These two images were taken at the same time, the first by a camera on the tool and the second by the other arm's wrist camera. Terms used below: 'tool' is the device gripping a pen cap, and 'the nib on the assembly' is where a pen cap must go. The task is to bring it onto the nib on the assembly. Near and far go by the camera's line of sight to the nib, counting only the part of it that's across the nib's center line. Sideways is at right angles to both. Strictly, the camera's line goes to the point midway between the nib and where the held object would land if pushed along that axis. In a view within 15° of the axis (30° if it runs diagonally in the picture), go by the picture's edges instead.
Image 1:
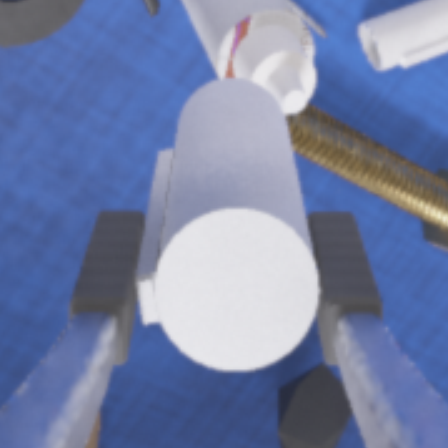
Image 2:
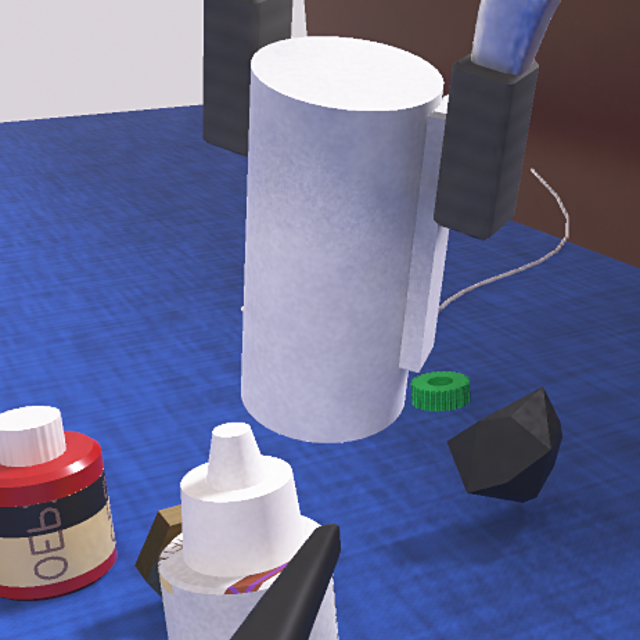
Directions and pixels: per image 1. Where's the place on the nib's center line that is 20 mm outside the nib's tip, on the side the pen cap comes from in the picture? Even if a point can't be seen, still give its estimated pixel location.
(336, 165)
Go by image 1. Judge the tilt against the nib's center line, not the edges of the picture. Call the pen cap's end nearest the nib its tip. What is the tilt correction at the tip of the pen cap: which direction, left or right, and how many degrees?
Left, 8.9°
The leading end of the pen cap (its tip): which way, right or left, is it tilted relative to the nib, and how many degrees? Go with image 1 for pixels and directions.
Right, 8.9°
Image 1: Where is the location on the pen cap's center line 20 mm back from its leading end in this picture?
(234, 190)
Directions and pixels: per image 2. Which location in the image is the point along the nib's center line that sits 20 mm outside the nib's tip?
(214, 283)
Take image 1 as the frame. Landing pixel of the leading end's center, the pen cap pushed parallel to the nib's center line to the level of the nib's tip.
(222, 109)
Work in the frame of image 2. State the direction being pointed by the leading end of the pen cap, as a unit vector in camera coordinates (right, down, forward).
[-0.17, 0.83, 0.53]
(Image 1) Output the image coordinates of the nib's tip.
(294, 101)
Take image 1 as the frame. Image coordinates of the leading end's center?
(232, 131)
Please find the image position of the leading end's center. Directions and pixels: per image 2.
(324, 393)
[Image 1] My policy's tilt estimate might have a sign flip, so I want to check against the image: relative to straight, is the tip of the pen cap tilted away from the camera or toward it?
The tip is tilted away from the camera.
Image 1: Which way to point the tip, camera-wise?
Toward the camera.
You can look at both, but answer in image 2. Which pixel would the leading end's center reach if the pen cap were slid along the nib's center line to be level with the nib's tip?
(328, 445)
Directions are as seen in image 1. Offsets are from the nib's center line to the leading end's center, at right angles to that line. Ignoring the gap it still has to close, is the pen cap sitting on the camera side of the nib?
Yes
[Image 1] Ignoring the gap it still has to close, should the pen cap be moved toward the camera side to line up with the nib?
No
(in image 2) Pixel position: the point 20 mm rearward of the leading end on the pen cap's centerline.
(334, 255)
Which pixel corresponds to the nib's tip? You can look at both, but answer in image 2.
(231, 429)
